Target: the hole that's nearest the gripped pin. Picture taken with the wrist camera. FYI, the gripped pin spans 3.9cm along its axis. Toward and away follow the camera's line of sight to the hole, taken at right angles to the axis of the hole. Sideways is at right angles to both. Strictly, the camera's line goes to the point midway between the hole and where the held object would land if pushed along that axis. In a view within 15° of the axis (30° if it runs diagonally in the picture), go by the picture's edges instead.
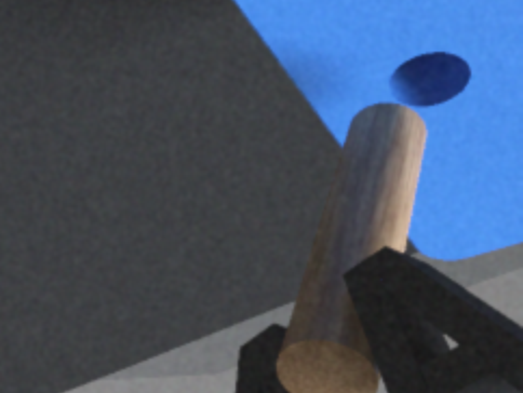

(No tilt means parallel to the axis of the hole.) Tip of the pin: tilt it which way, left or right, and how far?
11° to the left

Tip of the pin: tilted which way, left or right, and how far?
11° to the right

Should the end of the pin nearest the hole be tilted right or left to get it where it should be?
left

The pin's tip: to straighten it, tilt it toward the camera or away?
Toward, by 17°.

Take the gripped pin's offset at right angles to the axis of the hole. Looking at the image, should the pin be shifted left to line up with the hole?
No

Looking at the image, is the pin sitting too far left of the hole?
Yes

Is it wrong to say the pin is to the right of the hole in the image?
Yes
